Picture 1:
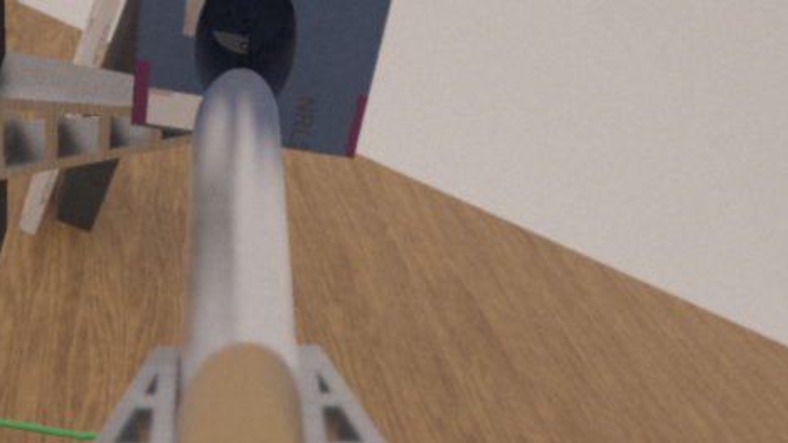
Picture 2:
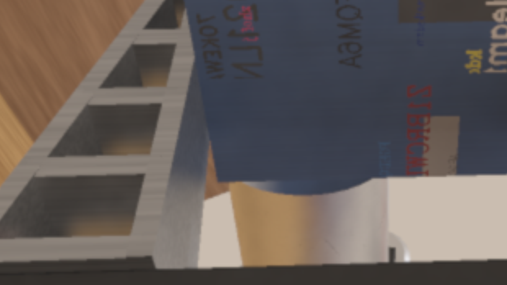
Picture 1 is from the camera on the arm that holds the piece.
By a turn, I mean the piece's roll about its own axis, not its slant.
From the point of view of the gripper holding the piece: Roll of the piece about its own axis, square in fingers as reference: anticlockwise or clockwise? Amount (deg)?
Clockwise, 7 degrees

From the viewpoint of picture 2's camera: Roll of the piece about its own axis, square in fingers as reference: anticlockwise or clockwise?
Anticlockwise

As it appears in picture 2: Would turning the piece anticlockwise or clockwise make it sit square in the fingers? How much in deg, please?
Clockwise, 7 degrees

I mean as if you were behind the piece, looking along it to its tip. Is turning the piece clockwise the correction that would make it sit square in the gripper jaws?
No
